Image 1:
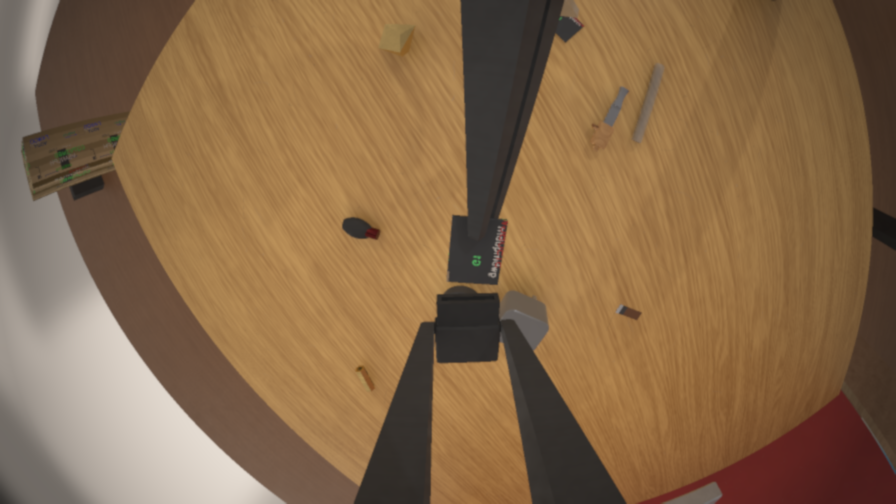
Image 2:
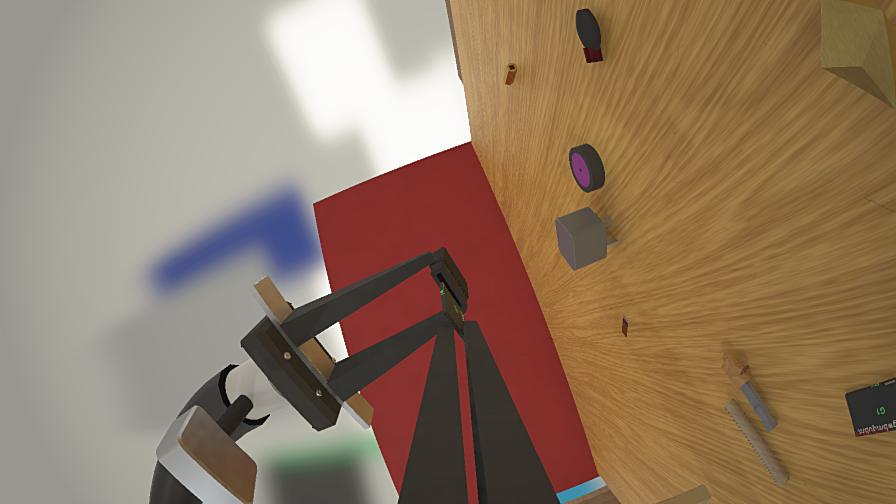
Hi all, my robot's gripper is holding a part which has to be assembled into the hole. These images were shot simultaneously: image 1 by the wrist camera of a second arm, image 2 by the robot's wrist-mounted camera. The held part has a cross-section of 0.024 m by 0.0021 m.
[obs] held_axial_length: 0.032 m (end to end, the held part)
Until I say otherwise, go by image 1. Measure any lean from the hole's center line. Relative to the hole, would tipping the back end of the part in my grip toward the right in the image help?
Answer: No
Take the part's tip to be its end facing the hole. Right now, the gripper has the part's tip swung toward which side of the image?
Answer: Left
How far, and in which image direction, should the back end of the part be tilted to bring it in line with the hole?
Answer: 6° to the left
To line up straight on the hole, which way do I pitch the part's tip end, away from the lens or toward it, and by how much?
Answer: Away from the lens, 3°
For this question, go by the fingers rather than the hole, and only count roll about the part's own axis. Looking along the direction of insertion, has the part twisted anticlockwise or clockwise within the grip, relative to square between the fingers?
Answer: anticlockwise
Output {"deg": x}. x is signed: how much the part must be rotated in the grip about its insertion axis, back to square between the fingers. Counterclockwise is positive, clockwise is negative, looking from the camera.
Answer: {"deg": -31}
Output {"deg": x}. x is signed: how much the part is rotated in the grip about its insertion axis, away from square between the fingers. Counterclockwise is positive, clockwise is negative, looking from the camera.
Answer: {"deg": 31}
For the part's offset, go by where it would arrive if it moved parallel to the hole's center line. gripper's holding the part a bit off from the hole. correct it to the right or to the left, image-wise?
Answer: to the left
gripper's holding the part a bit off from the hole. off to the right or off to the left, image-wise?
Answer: to the right
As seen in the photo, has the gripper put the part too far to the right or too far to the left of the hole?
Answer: It has put it too far to the right.
